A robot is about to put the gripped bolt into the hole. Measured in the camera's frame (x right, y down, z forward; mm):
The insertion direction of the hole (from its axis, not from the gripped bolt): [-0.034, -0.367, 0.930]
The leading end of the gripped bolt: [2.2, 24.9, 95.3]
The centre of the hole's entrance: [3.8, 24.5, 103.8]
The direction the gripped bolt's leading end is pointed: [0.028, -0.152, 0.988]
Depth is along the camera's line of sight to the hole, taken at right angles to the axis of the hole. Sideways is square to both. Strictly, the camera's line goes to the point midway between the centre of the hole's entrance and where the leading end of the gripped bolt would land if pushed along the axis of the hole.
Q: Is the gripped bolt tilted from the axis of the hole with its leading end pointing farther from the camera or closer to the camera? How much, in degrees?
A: farther, 13 deg
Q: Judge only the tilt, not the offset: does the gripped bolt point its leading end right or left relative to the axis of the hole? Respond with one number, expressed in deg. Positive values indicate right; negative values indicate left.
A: 2
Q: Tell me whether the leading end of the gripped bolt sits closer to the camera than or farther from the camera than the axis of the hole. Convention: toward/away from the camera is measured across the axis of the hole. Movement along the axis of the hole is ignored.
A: closer
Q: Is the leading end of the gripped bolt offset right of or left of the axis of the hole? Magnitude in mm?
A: left, 1.6 mm
